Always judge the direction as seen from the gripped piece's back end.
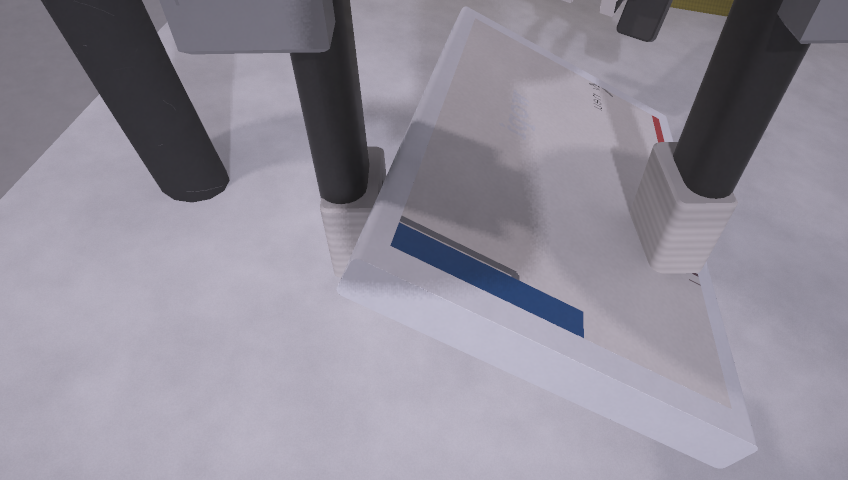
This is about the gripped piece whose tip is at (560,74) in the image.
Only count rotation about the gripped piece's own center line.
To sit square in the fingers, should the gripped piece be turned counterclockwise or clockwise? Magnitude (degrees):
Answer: Counterclockwise, 25.7 degrees
